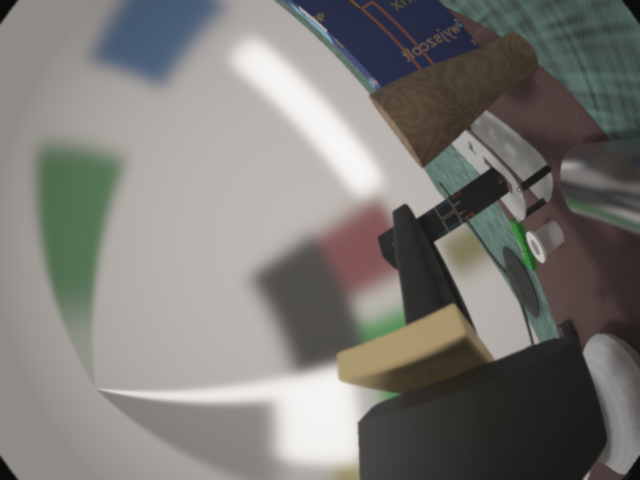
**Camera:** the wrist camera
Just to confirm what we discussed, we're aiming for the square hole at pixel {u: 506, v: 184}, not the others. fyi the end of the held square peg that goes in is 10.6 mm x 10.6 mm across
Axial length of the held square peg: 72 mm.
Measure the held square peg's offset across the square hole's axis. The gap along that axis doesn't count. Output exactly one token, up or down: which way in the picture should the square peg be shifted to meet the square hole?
down
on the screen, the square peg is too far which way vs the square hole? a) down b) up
b
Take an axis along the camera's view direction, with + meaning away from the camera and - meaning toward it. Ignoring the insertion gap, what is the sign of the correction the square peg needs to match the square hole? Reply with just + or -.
+
